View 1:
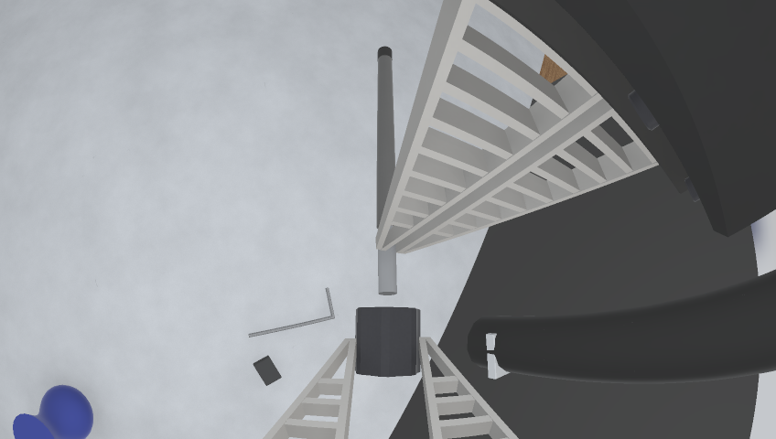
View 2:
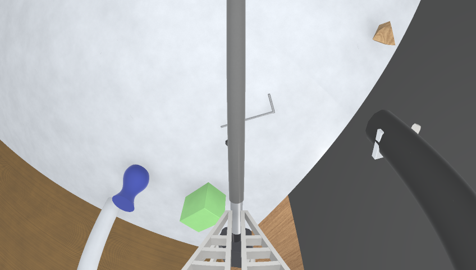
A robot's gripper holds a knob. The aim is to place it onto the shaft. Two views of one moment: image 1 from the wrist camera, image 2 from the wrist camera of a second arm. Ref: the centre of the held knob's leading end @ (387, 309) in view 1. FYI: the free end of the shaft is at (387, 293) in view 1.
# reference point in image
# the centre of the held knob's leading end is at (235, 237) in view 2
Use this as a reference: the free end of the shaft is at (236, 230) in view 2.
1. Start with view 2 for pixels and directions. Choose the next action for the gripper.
Tilt the knob's back end 5° nearer to the camera, pivoting on its leading end. Shift the knob 0.7 mm to the right and 1.1 mm further from the camera. Then guide it straight on.
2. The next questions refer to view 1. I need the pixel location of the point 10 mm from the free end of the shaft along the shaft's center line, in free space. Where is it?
(388, 322)
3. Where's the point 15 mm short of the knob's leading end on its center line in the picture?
(387, 354)
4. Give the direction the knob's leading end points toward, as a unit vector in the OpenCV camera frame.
[0.01, -0.94, 0.33]
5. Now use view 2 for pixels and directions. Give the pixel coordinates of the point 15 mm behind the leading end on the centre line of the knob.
(236, 250)
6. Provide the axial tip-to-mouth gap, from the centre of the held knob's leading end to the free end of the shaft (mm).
5.5
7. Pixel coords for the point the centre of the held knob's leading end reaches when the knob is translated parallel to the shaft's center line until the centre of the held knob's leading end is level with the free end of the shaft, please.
(235, 231)
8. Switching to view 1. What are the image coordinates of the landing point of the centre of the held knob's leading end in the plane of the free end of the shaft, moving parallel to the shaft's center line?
(387, 292)
